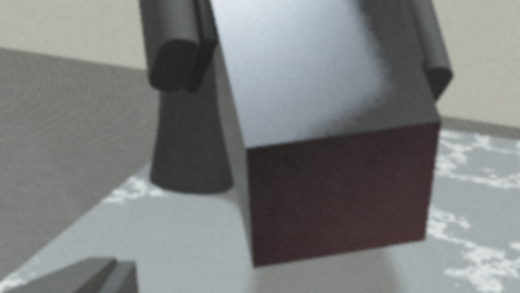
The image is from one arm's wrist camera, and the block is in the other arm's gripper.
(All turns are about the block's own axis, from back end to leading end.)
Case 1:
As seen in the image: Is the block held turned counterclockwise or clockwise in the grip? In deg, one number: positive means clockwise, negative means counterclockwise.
-17
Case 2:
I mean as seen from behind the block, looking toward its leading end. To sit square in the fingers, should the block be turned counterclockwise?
Yes
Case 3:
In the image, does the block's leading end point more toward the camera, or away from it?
Toward
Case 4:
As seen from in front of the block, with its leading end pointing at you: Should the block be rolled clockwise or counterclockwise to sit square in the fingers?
Clockwise
